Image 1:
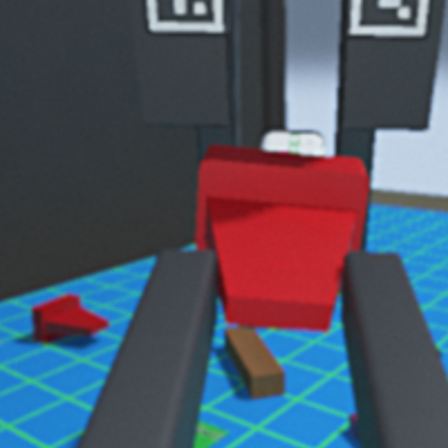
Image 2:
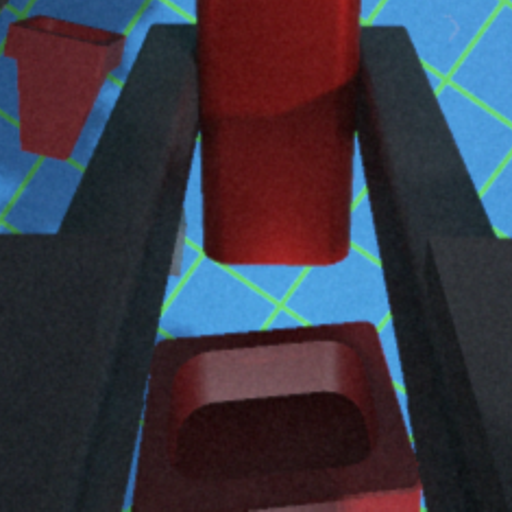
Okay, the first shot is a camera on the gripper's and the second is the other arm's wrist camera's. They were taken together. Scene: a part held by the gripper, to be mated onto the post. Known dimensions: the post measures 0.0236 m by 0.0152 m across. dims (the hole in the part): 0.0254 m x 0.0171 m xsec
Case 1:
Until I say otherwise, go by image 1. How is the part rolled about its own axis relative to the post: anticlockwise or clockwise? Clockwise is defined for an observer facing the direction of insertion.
Clockwise

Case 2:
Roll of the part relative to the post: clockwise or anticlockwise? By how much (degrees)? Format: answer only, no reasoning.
Clockwise, 5°

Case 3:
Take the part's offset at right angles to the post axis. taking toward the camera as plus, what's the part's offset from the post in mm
+26.1 mm

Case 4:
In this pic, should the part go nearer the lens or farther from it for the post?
Farther

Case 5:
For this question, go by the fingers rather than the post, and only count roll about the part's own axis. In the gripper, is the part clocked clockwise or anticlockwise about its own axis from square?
Clockwise

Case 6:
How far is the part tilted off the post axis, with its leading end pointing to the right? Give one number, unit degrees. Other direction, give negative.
-2

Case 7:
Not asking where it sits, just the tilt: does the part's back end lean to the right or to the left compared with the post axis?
Right
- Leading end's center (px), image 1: [280, 204]
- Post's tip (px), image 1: [281, 306]
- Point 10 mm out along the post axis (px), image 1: [279, 331]
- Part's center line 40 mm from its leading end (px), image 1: [279, 304]
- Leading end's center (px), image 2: [271, 403]
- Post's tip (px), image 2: [276, 242]
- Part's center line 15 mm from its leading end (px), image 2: [275, 492]
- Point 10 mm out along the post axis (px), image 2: [276, 292]
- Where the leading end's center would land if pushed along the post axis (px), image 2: [271, 385]
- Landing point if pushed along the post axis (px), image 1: [280, 199]

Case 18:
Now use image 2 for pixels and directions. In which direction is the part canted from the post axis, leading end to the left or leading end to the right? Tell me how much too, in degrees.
Left, 2°

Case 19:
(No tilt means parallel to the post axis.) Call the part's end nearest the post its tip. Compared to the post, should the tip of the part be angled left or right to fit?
Right.
